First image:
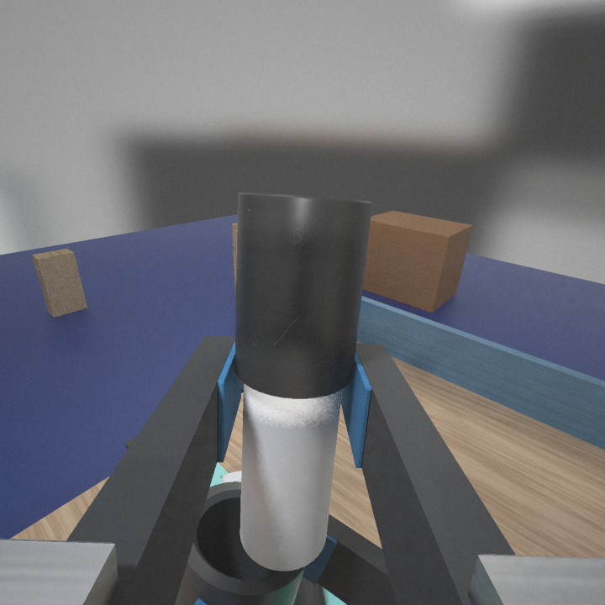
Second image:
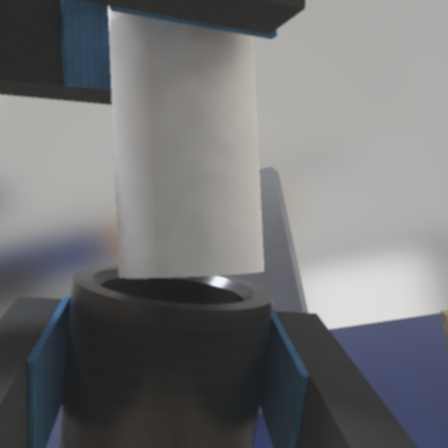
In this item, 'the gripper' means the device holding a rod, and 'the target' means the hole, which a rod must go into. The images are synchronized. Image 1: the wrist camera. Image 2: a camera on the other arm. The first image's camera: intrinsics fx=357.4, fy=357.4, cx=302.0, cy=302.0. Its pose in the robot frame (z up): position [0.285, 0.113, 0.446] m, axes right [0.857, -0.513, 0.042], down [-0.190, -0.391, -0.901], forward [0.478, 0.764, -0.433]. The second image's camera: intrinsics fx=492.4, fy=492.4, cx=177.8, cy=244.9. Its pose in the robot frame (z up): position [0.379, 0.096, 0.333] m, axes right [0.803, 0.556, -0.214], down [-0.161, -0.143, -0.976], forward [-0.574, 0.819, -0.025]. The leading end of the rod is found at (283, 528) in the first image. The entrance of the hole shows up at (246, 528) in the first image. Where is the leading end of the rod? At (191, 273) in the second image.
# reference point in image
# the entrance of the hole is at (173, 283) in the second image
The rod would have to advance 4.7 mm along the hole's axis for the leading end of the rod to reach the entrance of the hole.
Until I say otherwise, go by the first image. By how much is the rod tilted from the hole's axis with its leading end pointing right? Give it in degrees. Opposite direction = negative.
10

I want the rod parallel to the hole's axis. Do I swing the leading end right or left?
Left

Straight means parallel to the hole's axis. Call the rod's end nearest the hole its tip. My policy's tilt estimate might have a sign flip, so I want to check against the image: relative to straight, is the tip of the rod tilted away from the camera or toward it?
The tip is tilted away from the camera.

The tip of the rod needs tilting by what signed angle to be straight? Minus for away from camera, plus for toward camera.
+6°
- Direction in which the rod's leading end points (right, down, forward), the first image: [-0.07, 0.96, 0.27]
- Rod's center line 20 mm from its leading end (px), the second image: (187, 175)
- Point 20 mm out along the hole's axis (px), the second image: (182, 195)
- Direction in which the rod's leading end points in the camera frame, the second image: [0.04, 1.00, -0.03]
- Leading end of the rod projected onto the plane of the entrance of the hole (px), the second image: (188, 296)
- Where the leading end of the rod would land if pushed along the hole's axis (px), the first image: (280, 539)

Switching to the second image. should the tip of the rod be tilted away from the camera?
yes

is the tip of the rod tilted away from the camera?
no
